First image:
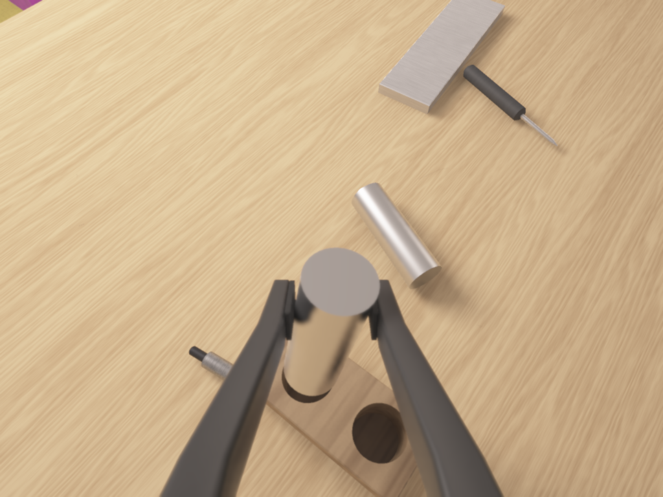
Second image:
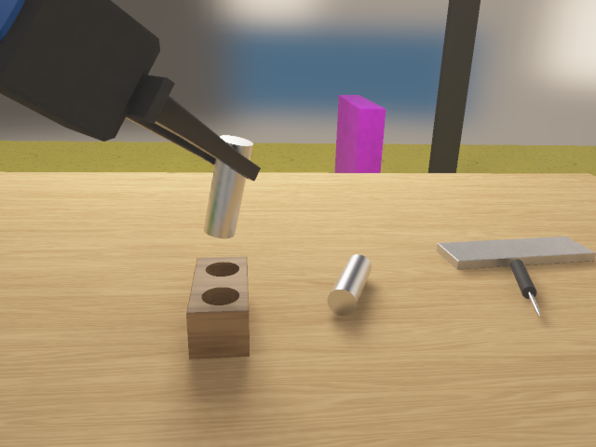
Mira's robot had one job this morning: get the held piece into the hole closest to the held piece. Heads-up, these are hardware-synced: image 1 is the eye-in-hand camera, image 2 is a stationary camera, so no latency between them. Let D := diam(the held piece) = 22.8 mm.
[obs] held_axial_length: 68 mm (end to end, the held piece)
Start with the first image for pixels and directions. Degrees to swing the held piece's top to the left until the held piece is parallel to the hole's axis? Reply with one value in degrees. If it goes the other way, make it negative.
9

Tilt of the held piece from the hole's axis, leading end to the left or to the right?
Left

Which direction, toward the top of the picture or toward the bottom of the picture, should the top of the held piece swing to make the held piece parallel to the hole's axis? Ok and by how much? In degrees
8 deg down

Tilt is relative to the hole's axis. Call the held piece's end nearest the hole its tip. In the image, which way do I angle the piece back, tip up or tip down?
Tip up

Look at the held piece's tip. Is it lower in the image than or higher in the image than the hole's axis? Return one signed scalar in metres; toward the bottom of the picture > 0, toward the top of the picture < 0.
0.004

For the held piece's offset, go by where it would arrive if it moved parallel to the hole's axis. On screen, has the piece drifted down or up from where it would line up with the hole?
Down
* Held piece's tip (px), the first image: (311, 367)
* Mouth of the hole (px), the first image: (308, 375)
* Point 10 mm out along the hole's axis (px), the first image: (307, 370)
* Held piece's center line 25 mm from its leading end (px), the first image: (320, 342)
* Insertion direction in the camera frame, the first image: [0.00, 0.48, 0.88]
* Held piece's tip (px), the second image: (219, 231)
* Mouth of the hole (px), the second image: (222, 269)
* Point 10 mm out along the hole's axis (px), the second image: (222, 256)
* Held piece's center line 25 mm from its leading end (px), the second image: (225, 199)
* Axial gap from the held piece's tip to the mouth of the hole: 0.032 m
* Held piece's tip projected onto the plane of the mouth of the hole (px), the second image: (220, 271)
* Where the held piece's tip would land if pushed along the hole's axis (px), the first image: (314, 383)

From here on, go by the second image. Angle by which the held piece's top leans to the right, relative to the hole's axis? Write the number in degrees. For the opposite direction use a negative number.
11

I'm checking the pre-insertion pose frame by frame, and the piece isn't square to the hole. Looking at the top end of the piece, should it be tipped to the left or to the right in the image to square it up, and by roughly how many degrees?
To the left, about 11°
